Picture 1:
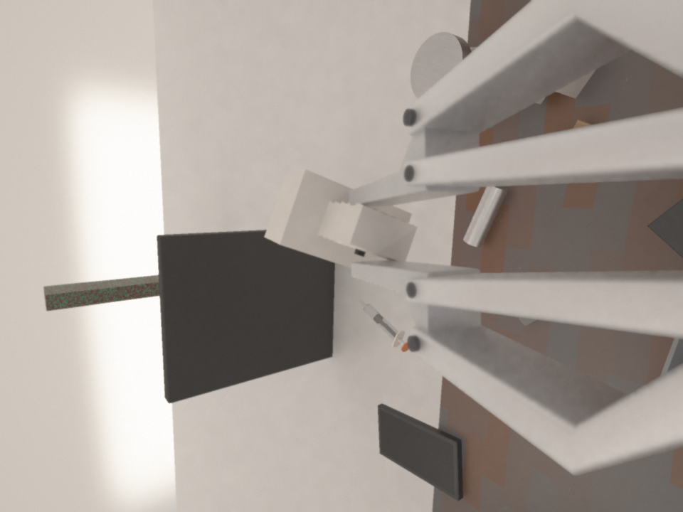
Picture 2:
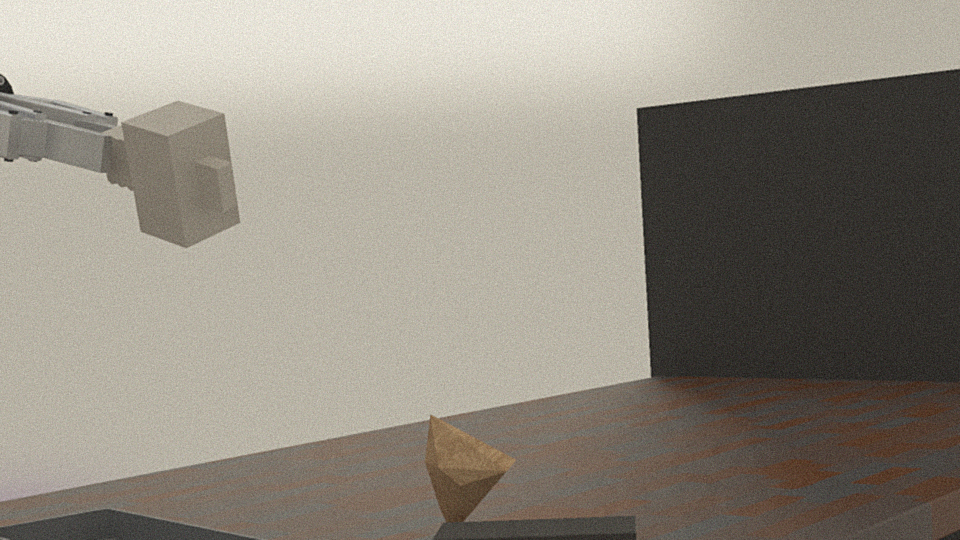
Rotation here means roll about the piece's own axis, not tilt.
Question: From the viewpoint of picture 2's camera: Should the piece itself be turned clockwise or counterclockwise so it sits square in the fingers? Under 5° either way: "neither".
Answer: clockwise

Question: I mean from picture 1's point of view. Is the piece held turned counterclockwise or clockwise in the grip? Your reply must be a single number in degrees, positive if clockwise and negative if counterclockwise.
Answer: 20

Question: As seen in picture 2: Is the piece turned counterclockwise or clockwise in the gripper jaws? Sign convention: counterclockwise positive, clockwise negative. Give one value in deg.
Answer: 20

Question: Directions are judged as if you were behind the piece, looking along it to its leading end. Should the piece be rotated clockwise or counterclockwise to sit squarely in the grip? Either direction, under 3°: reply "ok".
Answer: counterclockwise

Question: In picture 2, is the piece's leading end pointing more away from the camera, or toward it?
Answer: toward
